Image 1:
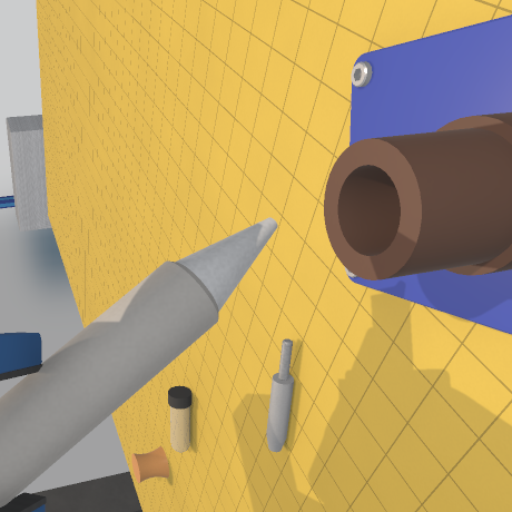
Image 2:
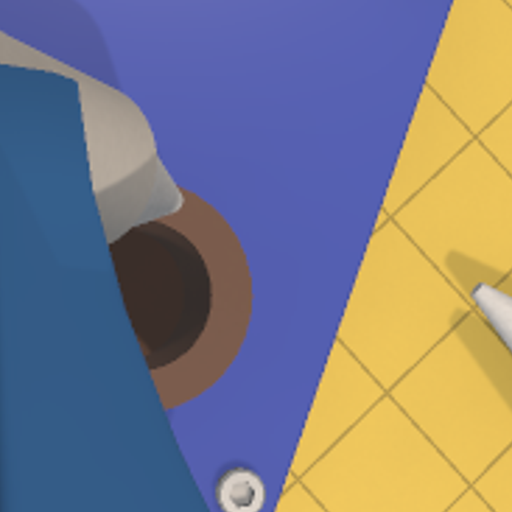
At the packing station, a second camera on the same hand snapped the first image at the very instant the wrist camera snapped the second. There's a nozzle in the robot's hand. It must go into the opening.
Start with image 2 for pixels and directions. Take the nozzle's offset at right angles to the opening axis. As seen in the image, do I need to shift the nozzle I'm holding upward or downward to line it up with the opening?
downward
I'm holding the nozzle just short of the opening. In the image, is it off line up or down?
up
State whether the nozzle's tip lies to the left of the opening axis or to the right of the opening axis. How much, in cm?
0.17 cm right
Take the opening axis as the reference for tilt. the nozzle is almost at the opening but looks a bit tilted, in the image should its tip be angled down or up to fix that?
its tip should be angled up.
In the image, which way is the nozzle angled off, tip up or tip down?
Tip down
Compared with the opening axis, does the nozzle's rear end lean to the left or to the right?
left
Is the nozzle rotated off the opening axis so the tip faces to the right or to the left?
right
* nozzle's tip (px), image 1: [272, 222]
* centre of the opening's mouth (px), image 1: [366, 211]
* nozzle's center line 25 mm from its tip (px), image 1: [169, 310]
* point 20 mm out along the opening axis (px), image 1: [259, 225]
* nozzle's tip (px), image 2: [170, 200]
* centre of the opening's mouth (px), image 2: [136, 294]
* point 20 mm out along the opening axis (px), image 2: [163, 294]
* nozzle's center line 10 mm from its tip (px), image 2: [127, 185]
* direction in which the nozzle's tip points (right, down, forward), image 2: [0.41, 0.18, 0.89]
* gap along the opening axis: 1.26 cm
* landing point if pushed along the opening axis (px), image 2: [153, 209]
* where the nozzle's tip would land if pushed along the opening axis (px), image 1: [334, 214]
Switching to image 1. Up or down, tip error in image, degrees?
Up 30°
